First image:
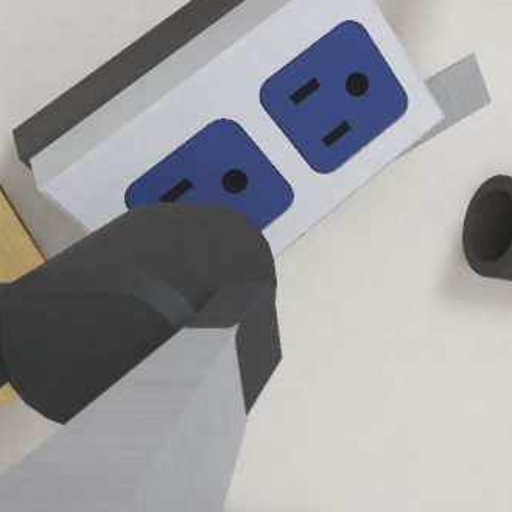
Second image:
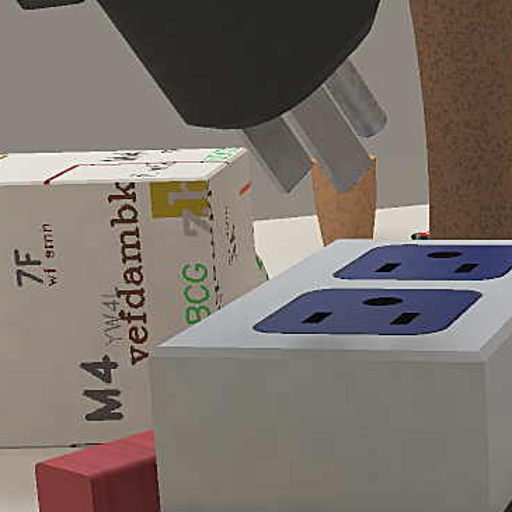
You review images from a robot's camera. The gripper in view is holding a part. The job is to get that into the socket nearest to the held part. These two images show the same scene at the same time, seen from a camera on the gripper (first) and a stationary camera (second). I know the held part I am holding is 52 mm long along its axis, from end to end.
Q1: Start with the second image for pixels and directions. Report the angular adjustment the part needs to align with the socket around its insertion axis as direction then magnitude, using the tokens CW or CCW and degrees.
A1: CCW 31
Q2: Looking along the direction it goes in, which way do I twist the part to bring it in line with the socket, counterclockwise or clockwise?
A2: Twist it 31° counterclockwise.
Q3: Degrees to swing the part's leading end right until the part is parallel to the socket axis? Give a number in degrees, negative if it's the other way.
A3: -28
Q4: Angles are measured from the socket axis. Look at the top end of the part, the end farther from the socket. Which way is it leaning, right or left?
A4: Left
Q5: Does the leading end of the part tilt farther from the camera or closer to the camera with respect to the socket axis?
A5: Farther
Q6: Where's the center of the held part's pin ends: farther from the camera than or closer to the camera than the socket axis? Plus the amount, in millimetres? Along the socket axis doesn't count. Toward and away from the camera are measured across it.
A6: 3.0 mm closer
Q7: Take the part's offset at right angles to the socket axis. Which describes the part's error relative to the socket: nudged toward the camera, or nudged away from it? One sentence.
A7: It's nudged toward the camera.
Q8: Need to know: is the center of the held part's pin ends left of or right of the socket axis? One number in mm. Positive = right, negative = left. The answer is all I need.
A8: -1.8
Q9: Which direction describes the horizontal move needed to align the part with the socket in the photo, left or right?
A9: Right
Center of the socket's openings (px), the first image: [214, 197]
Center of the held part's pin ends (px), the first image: [226, 240]
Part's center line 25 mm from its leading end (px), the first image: [175, 286]
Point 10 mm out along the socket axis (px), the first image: [225, 212]
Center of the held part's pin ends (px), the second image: [349, 156]
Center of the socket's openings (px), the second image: [371, 310]
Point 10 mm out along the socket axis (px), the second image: [367, 240]
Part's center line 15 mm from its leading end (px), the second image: [291, 68]
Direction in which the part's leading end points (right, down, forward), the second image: [0.45, 0.71, 0.55]
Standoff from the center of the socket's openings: 22.4 mm
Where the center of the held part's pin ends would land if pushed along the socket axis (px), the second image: [358, 315]
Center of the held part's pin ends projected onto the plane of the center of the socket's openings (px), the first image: [199, 205]
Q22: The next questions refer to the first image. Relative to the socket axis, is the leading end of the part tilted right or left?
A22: Right
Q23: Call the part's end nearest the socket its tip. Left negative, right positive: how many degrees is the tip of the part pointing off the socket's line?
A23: 33°
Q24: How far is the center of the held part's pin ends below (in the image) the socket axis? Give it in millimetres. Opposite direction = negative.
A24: 1.0
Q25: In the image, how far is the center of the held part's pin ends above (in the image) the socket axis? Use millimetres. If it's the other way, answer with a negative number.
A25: -1.0
